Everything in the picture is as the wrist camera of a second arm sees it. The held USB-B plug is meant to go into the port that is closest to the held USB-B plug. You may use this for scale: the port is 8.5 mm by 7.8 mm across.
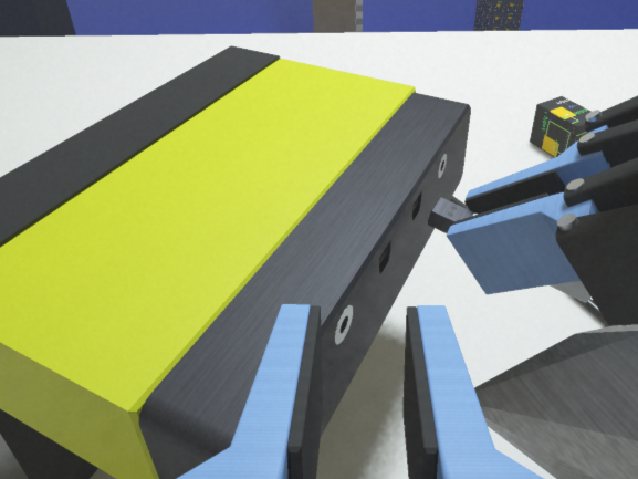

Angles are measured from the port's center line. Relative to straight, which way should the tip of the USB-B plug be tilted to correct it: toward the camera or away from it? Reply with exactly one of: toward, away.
away
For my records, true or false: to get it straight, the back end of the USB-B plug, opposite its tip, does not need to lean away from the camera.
True
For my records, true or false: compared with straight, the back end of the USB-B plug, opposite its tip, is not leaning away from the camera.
False
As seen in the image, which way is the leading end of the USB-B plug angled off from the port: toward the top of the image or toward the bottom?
top
